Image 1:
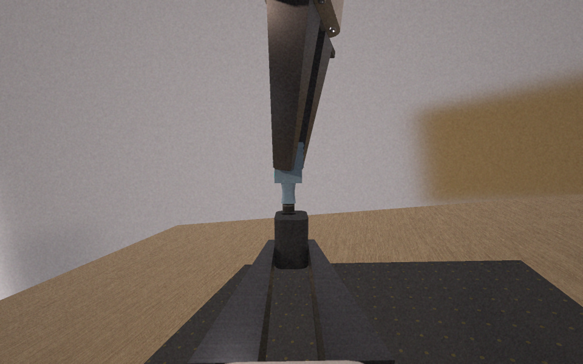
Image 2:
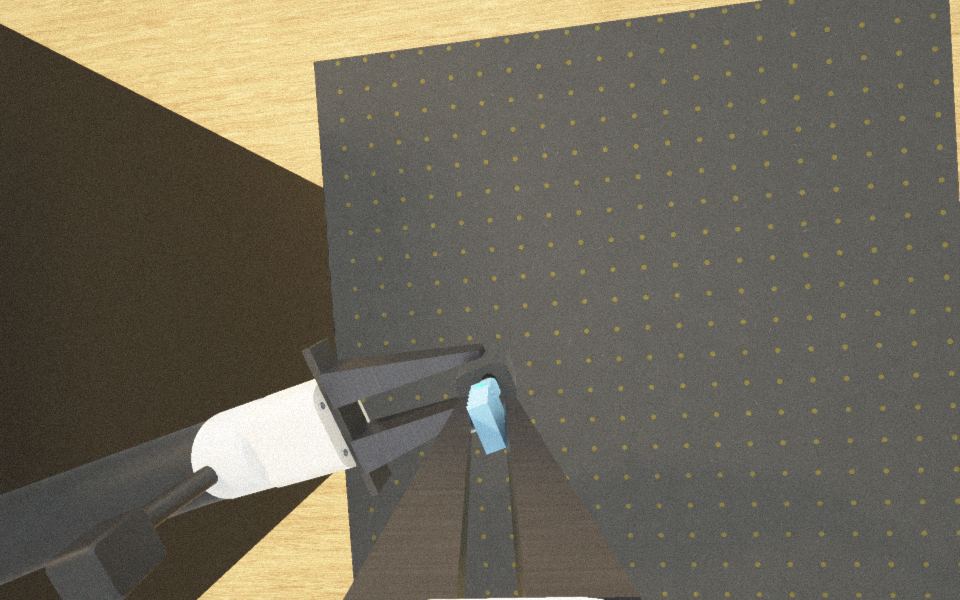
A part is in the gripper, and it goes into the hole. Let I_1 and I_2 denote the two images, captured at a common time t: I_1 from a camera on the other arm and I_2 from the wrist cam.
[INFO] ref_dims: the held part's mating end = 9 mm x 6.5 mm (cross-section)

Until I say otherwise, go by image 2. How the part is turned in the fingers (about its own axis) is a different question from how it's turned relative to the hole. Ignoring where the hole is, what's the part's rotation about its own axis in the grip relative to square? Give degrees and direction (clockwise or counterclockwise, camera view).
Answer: 21.1° counterclockwise
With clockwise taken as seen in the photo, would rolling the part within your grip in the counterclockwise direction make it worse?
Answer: Yes
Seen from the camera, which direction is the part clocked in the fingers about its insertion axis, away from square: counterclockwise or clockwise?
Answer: counterclockwise
